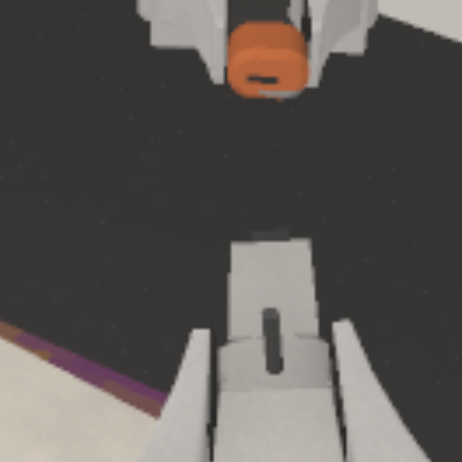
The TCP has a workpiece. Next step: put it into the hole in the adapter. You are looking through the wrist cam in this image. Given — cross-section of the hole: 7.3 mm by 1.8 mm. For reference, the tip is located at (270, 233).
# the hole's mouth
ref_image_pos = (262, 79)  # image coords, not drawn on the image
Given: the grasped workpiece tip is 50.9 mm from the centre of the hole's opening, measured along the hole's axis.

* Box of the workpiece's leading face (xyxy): [251, 229, 289, 238]
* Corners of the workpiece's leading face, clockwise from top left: (251, 231), (288, 229), (289, 236), (251, 238)
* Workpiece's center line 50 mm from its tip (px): (278, 450)
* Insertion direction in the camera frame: [0.03, -0.44, 0.90]
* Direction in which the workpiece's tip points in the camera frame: [0.04, -0.40, 0.91]
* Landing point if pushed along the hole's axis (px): (263, 99)
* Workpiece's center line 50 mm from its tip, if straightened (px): (282, 460)

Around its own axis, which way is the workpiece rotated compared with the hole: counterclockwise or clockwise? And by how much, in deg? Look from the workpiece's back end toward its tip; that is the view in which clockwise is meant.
Hard to tell from this view: probably between 11.0° clockwise and 21.0° counterclockwise. I'd look again from closer, or from another side.

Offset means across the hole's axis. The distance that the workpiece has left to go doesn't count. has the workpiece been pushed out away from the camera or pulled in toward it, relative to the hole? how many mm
pushed out away from the camera, 5.2 mm

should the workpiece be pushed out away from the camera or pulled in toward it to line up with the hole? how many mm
pulled in toward the camera, 5.2 mm

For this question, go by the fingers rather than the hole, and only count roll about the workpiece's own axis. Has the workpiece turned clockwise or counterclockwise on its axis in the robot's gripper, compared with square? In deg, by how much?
Hard to tell from this view: probably between 8.0° clockwise and 23.0° counterclockwise. I'd look again from closer, or from another side.

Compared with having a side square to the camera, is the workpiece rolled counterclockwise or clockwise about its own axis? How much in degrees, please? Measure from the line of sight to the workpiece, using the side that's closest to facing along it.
Hard to tell from this view: somewhere between 22.0° clockwise and 10.0° counterclockwise. I'd look again from closer, or from another side.
